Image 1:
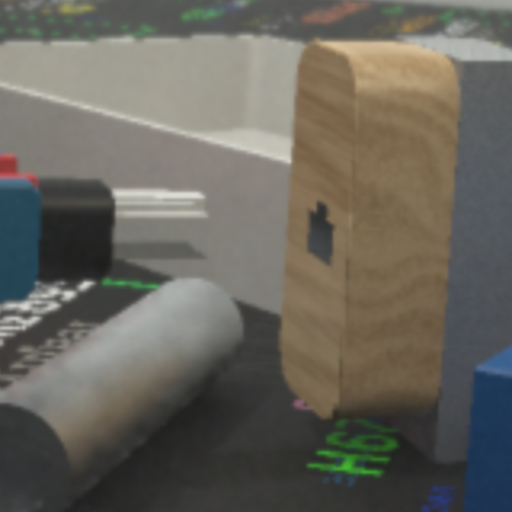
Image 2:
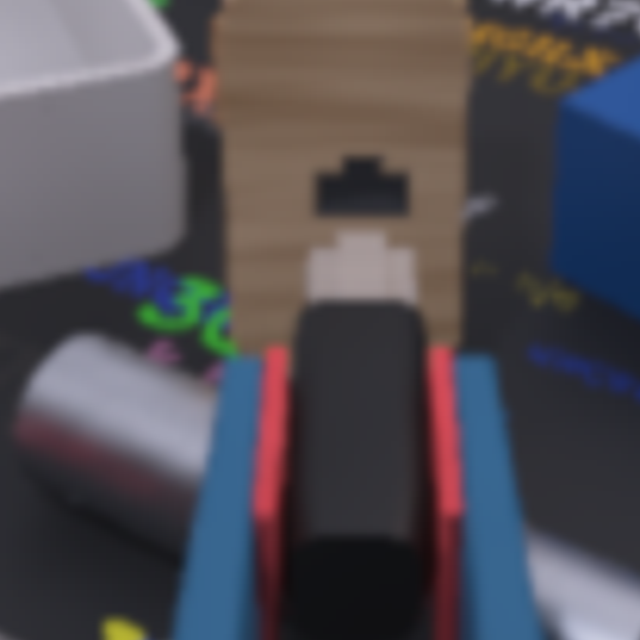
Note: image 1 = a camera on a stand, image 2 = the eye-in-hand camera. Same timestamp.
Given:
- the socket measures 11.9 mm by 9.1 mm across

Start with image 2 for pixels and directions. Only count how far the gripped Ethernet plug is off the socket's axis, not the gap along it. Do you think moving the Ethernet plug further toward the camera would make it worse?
Yes

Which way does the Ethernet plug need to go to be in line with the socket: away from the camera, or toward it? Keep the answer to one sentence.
It needs to go away from the camera.

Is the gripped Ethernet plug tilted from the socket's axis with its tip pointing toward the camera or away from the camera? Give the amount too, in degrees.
Away, 1 deg

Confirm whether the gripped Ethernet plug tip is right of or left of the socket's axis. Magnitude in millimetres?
0.0 mm

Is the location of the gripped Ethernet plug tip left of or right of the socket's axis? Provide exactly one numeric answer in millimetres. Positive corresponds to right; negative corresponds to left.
0.0

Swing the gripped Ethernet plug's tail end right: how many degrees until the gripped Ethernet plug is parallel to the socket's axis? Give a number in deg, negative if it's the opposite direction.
1
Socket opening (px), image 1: [320, 237]
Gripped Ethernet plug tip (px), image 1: [200, 229]
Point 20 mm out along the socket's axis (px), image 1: [198, 240]
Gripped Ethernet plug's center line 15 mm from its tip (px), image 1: [104, 229]
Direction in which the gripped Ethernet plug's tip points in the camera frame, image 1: [0.92, 0.04, 0.40]
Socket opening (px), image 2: [362, 194]
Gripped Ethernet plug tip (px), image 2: [361, 273]
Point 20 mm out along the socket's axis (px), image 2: [362, 287]
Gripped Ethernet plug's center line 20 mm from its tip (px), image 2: [359, 382]
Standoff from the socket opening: 19.7 mm
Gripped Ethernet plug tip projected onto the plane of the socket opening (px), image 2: [361, 181]
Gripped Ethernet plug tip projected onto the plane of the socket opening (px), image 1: [320, 227]

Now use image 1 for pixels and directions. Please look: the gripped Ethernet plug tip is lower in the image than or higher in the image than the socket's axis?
Higher

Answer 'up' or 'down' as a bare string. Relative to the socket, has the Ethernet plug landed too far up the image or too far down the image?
up

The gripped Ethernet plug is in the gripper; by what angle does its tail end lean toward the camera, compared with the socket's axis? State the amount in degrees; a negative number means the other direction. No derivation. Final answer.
0
